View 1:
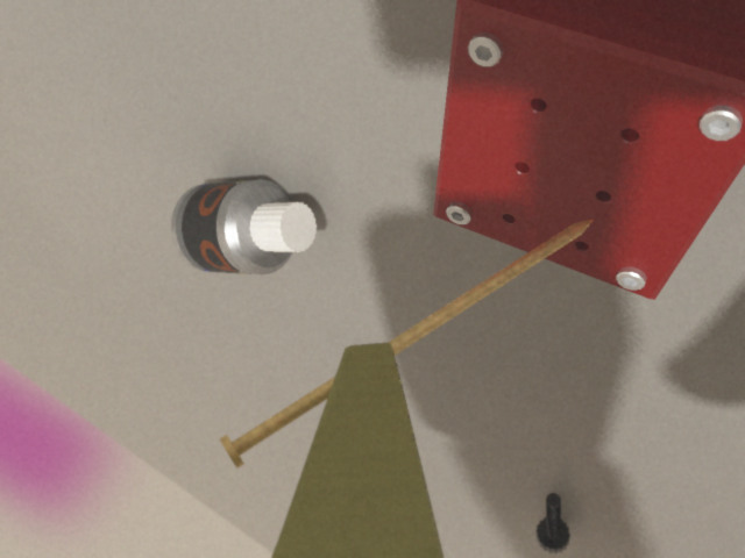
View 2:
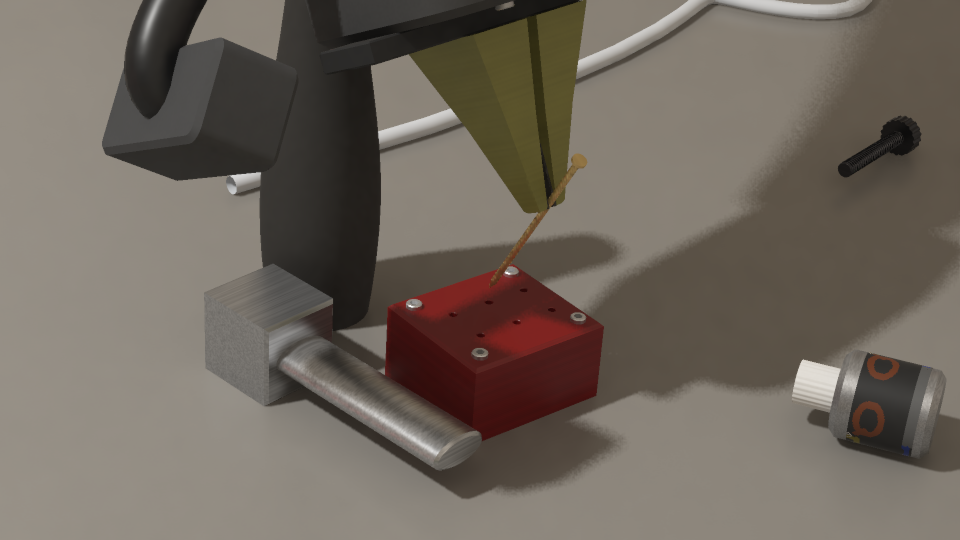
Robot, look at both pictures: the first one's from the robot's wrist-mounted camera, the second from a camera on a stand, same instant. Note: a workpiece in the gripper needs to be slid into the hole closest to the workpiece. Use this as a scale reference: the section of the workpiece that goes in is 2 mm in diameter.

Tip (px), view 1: [592, 219]
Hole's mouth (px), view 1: [603, 197]
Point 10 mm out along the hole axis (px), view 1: [583, 244]
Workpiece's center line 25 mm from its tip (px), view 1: [460, 304]
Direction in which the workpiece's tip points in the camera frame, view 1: [0.83, -0.50, 0.26]
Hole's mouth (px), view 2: [488, 302]
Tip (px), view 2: [489, 287]
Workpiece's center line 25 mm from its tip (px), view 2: [524, 238]
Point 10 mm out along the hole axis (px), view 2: [491, 272]
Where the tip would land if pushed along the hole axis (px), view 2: [488, 302]
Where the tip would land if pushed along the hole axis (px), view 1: [602, 195]
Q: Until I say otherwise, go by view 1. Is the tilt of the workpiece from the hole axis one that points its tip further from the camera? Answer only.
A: No
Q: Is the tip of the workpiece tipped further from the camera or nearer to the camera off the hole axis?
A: Nearer
